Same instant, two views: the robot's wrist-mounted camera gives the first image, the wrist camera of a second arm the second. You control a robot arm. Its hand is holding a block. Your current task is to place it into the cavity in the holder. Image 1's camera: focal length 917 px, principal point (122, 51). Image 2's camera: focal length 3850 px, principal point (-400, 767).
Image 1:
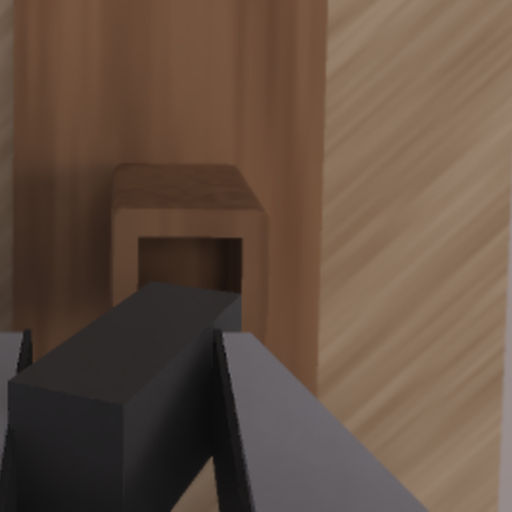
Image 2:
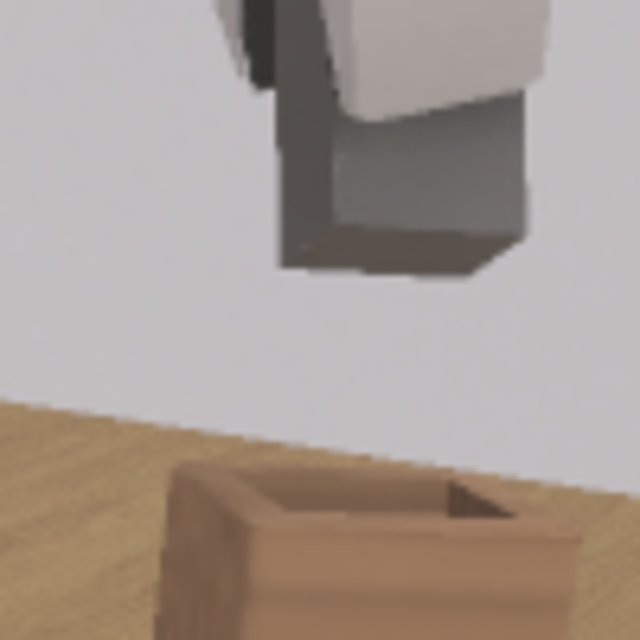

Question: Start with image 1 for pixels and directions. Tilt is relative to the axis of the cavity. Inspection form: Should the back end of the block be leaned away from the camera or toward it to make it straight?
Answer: The back end should be leaned 6° away from the camera.
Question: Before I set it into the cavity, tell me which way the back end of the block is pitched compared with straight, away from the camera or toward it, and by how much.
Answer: Toward the camera by 6°
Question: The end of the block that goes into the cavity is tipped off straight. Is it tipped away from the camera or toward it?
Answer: away
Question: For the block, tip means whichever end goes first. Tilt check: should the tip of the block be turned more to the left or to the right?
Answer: left
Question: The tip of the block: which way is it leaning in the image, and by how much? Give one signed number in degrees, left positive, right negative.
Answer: -24°
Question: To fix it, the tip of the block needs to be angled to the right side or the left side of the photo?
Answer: It needs to be angled to the left side.
